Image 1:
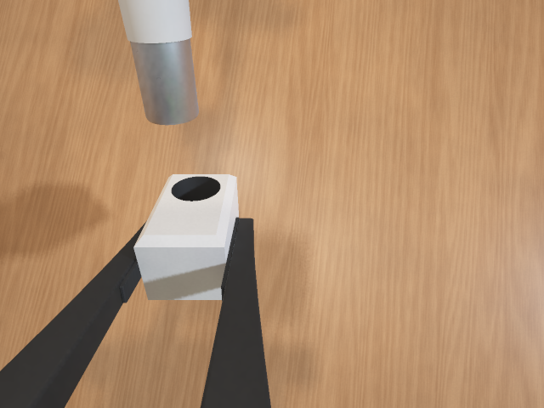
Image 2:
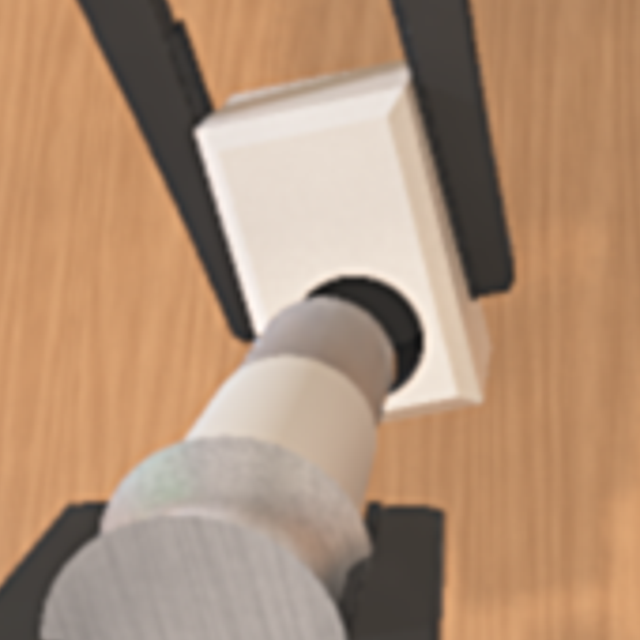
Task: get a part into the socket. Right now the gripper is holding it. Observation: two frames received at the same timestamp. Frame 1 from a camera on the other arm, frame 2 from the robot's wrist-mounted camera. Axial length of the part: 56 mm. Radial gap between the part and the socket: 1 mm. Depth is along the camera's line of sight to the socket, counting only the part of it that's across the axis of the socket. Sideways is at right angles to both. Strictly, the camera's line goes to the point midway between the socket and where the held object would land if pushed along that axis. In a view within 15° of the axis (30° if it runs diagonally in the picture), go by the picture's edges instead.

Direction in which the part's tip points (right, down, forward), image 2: [0.01, -0.39, 0.92]
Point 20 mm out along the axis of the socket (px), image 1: (188, 128)
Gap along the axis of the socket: 26 mm
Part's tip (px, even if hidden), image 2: (325, 362)
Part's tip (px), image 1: (173, 115)
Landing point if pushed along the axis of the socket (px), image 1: (186, 198)
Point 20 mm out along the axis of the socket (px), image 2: (332, 404)
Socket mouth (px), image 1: (196, 188)
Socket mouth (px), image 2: (357, 339)
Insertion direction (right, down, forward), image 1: [0.00, 0.84, 0.55]

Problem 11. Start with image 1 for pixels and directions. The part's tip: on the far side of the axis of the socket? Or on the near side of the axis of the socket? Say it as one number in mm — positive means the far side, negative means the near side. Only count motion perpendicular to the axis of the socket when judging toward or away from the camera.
-6

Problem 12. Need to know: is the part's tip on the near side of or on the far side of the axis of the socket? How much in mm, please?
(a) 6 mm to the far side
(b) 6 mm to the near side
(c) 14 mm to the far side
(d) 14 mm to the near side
b

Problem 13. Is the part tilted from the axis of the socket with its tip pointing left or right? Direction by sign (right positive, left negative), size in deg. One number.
0.3

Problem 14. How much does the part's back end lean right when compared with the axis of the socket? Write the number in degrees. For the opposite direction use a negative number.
-0.3
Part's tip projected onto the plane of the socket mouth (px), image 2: (359, 282)
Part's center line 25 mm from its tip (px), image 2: (280, 463)
